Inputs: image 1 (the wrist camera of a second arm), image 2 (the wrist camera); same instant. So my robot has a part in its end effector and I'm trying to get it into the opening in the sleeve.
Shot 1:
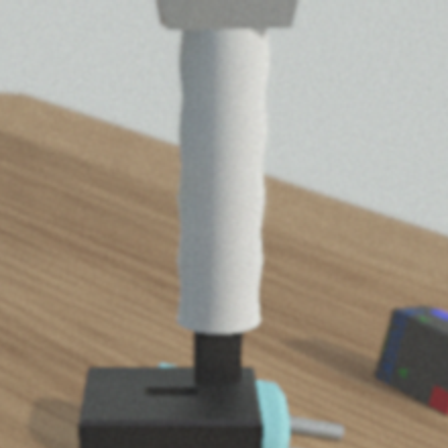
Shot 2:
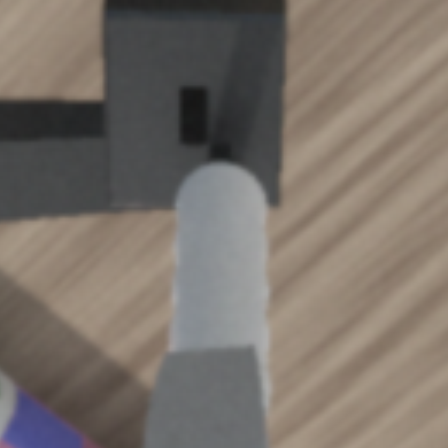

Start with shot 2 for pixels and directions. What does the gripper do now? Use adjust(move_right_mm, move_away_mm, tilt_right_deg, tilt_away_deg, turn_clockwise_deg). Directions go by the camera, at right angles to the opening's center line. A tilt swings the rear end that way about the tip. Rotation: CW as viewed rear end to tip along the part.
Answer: adjust(-2.0, -3.8, 0, 0, 7)
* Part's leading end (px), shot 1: (217, 380)
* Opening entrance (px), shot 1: (171, 391)
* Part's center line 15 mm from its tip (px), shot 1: (220, 202)
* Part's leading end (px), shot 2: (222, 168)
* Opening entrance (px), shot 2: (193, 116)
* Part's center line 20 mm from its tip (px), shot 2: (219, 334)
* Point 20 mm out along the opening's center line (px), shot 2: (187, 278)
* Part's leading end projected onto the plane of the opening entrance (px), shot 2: (222, 167)
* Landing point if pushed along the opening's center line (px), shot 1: (217, 382)
